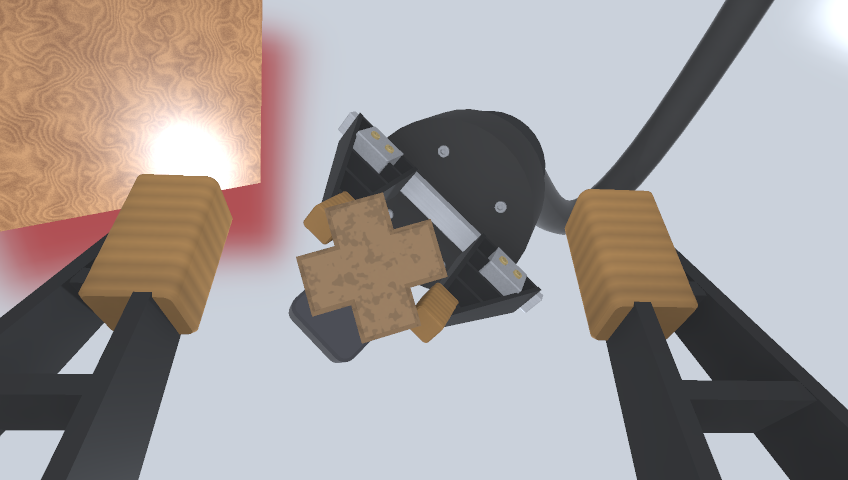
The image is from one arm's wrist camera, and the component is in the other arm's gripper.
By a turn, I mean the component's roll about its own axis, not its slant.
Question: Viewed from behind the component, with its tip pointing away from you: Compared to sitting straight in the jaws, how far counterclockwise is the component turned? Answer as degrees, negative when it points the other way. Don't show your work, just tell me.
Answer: 30
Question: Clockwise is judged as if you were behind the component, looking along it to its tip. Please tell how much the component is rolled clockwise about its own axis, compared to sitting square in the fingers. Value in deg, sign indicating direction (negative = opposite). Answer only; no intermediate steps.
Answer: -30
